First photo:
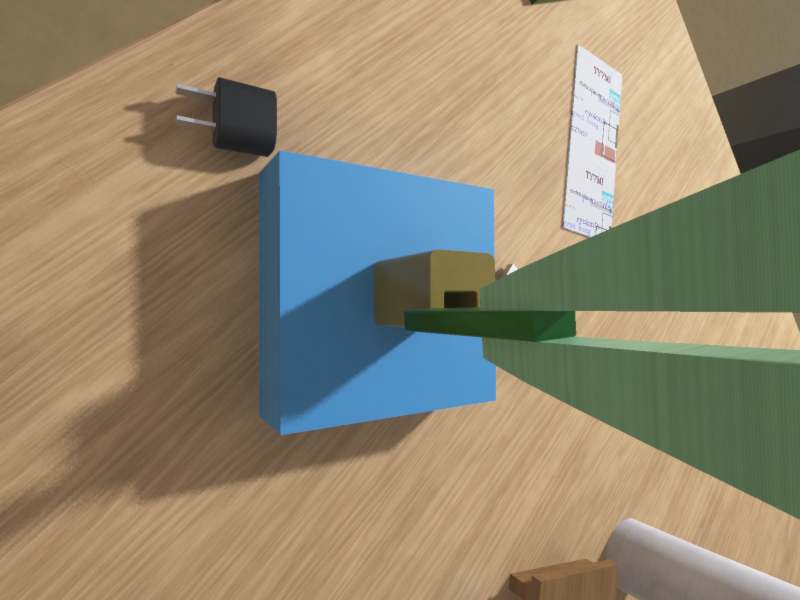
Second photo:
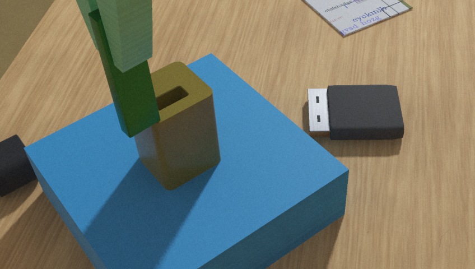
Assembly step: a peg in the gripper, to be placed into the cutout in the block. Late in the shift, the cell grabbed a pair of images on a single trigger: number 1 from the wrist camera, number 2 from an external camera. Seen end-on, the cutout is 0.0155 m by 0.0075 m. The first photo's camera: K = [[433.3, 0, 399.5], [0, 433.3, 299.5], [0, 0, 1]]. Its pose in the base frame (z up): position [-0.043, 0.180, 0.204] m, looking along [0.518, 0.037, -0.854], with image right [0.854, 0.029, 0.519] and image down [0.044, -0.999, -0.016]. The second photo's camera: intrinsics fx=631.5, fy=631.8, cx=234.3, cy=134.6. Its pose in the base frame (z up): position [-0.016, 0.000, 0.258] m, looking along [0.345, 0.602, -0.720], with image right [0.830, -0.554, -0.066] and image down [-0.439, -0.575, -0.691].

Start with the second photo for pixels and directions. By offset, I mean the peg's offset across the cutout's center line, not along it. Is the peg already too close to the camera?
Yes

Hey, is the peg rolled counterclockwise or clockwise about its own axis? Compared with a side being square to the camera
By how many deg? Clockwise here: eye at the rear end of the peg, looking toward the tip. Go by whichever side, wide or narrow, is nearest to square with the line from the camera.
Counterclockwise, 23.4 deg

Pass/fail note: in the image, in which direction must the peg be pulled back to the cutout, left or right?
Right

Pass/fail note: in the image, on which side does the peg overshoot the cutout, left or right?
Left

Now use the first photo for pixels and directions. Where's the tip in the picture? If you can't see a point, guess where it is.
(422, 319)

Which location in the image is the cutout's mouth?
(461, 301)

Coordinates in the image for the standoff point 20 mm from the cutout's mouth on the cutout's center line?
(499, 300)

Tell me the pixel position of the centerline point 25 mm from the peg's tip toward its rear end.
(469, 321)

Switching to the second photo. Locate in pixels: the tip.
(141, 124)

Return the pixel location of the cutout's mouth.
(169, 97)

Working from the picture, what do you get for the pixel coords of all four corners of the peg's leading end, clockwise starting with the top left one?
(120, 128), (151, 110), (161, 119), (130, 138)

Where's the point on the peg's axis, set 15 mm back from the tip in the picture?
(134, 97)

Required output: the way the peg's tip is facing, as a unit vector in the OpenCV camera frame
[0.07, 0.69, 0.72]

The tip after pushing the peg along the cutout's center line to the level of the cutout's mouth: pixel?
(141, 124)

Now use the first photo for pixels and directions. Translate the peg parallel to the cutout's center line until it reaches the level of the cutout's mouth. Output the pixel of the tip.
(422, 319)

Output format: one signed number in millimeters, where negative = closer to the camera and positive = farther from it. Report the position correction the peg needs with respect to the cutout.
17.4

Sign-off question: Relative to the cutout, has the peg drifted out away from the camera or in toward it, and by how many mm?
In toward the camera, 17.4 mm

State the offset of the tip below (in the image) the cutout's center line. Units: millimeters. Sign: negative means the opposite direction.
+6.5

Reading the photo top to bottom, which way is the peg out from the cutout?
Toward the bottom

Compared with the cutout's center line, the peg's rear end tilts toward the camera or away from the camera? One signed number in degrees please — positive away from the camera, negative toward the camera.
-0.3
